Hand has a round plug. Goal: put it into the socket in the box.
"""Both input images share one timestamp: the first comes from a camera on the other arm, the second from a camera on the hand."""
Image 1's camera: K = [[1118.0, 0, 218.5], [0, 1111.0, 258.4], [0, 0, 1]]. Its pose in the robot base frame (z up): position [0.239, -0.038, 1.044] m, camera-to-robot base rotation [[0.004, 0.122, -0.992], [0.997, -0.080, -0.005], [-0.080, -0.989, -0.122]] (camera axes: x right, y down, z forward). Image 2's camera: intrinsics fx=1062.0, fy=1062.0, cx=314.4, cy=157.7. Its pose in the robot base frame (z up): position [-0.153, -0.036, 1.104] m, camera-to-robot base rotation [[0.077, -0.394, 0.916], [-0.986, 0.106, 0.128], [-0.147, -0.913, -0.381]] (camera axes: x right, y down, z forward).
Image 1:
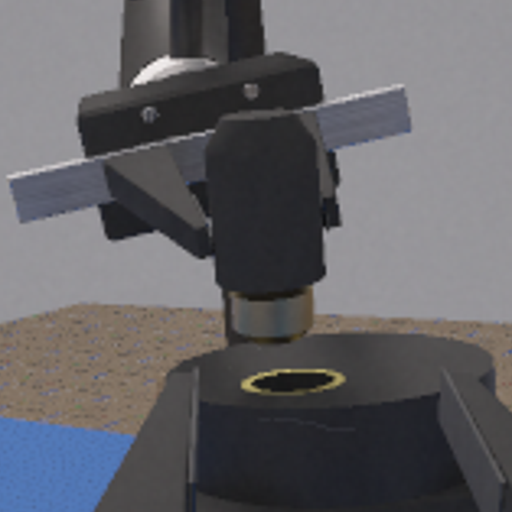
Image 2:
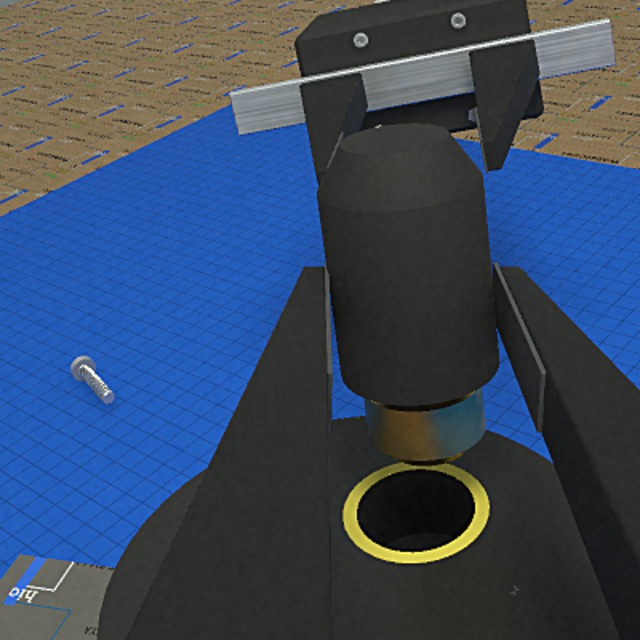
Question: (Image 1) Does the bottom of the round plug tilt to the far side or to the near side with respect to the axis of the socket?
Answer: Far side
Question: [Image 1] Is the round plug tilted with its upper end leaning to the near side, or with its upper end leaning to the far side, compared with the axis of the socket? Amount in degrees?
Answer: Near side, 7°
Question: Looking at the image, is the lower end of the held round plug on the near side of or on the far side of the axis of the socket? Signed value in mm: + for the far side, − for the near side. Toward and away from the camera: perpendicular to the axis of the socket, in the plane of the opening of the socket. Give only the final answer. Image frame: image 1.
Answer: -2
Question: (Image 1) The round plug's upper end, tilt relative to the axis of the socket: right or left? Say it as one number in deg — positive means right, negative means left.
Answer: 0
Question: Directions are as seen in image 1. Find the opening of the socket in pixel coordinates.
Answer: (293, 381)
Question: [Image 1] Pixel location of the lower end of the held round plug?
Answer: (275, 335)
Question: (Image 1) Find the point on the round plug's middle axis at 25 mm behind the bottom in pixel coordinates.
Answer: (266, 230)
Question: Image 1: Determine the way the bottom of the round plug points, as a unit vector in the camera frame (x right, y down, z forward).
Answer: [0.09, 0.97, 0.24]
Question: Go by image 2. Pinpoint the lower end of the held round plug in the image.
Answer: (428, 443)
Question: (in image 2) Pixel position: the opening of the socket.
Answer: (415, 508)
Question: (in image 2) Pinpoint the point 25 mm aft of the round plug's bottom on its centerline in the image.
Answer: (412, 301)
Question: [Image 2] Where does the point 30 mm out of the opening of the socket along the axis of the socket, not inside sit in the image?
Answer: (393, 354)
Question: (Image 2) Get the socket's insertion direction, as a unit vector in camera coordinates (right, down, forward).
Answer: [0.15, 0.91, 0.38]
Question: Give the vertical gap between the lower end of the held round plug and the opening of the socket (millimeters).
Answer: 11 mm
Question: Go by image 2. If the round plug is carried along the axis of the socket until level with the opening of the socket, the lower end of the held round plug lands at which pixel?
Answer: (435, 499)
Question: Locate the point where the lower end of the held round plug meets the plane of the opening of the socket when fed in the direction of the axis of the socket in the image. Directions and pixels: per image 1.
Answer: (279, 384)
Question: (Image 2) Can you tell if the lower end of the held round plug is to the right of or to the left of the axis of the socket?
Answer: Right
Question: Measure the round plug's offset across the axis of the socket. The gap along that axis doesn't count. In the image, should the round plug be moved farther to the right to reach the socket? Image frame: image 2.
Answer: No
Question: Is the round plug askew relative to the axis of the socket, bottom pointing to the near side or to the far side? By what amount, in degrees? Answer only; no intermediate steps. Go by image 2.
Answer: Near side, 7°
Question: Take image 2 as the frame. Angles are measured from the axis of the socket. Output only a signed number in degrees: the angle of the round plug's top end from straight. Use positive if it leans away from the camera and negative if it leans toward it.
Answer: 7
